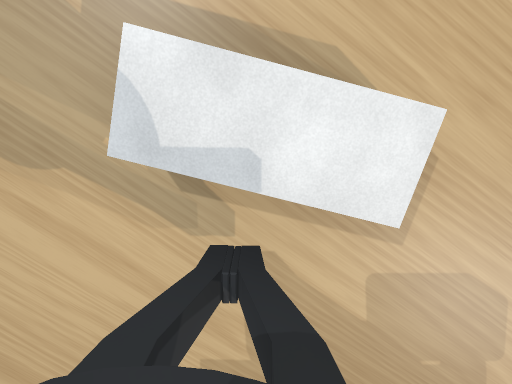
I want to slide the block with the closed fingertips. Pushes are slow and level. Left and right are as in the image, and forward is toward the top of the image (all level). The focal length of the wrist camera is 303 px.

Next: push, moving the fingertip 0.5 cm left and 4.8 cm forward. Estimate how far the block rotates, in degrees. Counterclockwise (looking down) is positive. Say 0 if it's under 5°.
-17

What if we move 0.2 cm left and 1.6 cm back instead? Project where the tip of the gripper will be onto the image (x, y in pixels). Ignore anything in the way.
(229, 294)

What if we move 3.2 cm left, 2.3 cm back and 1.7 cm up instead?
(143, 337)
